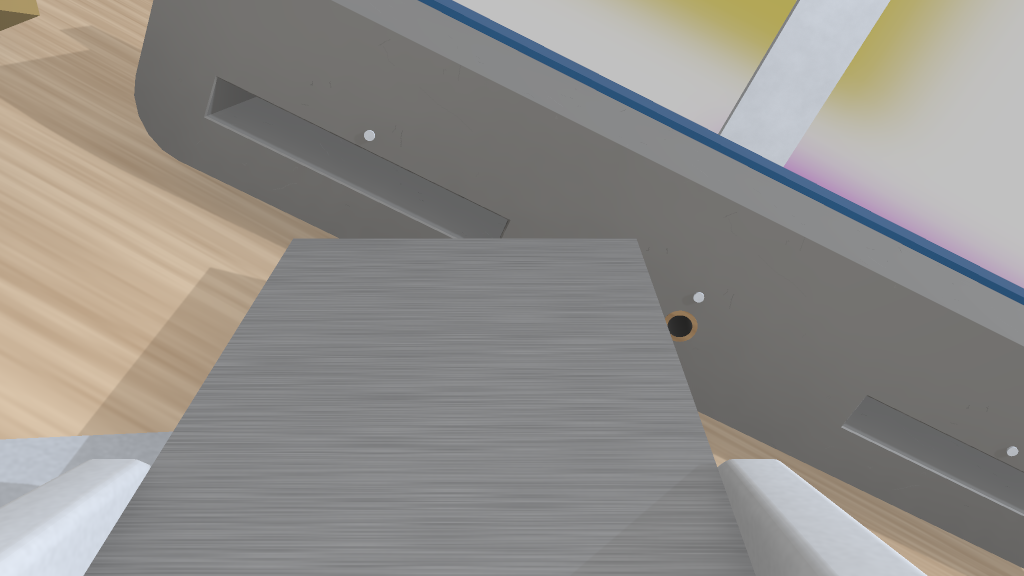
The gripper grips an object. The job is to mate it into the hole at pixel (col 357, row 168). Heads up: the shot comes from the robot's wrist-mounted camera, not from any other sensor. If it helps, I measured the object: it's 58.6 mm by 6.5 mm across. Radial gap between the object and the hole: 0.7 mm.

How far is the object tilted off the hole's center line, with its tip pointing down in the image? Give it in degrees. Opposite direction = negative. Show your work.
Tip at x=465, y=255
50 mm back along its center line: x=442, y=436
If it were straight, that would be at x=381, y=409
The difference has a component of 25.2 px down in the image
At about 7.39 px/mm, that's 25.2 / 7.39 = 3.4 mm
Its rear end leans asin(3.4 / 50) = 4° that way, so its tip points up in the image
So: -4
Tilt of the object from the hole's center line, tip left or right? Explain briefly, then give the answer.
Tip at x=465, y=255
50 mm back along its center line: x=442, y=436
If it were straight, that would be at x=381, y=409
The difference has a component of 58.2 px right
At about 8.49 px/mm, that's 58.2 / 8.49 = 6.9 mm
Its rear end leans asin(6.9 / 50) = 8° that way, so its tip points left
So: Left
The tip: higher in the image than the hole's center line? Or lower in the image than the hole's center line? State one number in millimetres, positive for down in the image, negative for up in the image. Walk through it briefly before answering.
Tip at x=465, y=255, hole at x=357, y=168
Gap along the axis ≈ 15.2 mm
Pushed straight in, it lands at x=480, y=226
Its miss has a component of 53.4 px down in the image
Scale that way ≈ 5.09 px/mm
Offset = 53.4 / 5.09 = 10.5 mm
So: 10.5
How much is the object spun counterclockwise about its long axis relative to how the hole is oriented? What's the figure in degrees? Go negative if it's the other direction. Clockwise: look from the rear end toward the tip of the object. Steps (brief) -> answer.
Across its tip, its midline runs from x=295, y=255 to x=634, y=255
Matched to the hole, that would run from x=302, y=188 to x=615, y=316
So it's rolled about 25° counterclockwise
So: 25
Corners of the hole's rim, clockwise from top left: x=216, y=77, x=508, y=220, x=491, y=255, x=205, y=116
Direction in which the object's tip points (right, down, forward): [0.00, -0.46, 0.89]
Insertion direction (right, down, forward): [0.14, -0.39, 0.91]
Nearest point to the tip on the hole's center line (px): x=328, y=191
